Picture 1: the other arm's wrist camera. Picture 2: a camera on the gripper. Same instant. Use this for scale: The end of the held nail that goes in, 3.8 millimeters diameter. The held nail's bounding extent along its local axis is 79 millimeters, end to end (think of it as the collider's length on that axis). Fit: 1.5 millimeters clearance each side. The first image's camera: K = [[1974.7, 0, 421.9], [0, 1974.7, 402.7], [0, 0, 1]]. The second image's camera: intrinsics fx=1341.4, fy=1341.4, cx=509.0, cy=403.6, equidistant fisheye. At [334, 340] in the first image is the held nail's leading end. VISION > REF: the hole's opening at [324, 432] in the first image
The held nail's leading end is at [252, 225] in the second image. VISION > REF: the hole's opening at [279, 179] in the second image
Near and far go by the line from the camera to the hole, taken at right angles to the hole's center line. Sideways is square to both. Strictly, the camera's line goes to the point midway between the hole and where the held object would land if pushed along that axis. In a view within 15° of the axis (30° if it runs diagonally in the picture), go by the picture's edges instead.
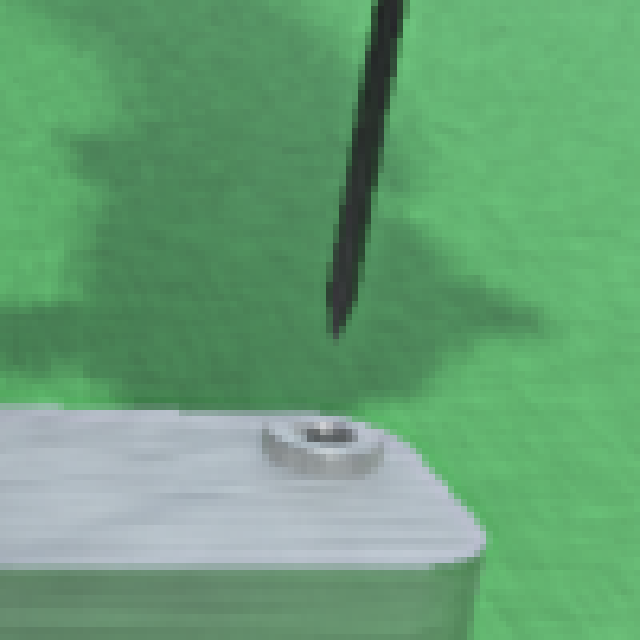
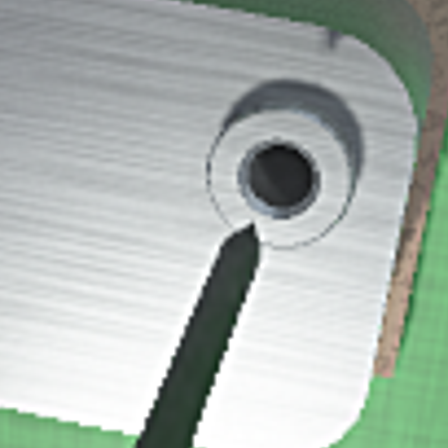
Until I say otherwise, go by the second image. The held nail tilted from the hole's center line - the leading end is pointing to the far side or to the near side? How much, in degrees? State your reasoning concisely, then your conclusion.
If it were straight, the held nail would be seen about 23° from end-on
It's seen about 28° from end-on
Its rear end leans 28 - 23 = 5° to the far side, so its leading end points to the near side
Answer: 5 deg to the near side

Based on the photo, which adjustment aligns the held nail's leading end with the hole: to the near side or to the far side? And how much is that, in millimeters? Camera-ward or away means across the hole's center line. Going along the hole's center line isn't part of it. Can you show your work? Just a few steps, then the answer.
The second image: leading end at [252, 225], hole at [279, 179]
The first image: leading end at [334, 340], hole at [324, 432]
Let g be the gap along the axis, d the offset away from the second image's camera, and s the offset to the right in the second image
s ≈ -0.3 mm
In the second image it looks 4.8 mm out along the axis: 0.35 g + 0.94 d = 4.8
In the first image it looks 11.3 mm out along the axis: 0.95 g - 0.32 d + 0.01 s = 11.3
Solving: g = 12.1 mm, d = 0.6 mm
Answer: 0.6 mm to the near side

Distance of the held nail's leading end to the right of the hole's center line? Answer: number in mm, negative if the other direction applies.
-0.3
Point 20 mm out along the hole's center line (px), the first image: [344, 277]
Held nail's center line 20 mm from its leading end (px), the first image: [360, 183]
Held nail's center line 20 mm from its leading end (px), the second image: [207, 334]
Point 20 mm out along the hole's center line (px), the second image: [242, 252]
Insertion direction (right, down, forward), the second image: [0.00, -0.47, 0.88]
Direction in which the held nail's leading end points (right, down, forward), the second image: [0.01, -0.54, 0.84]
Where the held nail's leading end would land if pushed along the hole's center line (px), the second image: [274, 183]
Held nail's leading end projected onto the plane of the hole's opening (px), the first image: [322, 434]
